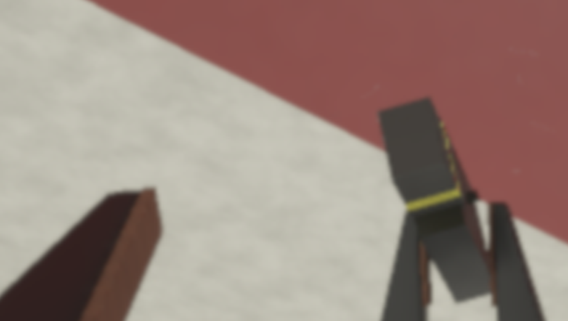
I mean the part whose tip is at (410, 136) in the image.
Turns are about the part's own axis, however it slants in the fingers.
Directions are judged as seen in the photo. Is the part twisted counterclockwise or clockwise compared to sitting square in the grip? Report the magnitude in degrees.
17° counterclockwise

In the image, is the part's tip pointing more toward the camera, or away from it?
toward

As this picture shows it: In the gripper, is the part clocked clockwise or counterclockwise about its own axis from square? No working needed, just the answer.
counterclockwise
